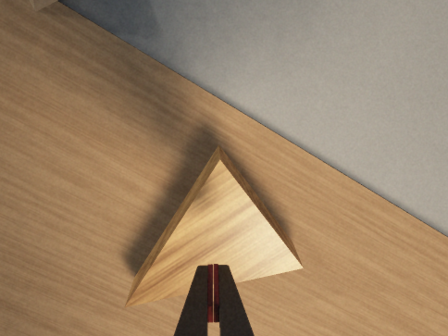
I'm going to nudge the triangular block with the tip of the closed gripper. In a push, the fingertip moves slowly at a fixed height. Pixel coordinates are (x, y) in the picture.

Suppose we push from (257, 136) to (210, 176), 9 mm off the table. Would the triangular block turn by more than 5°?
Yes
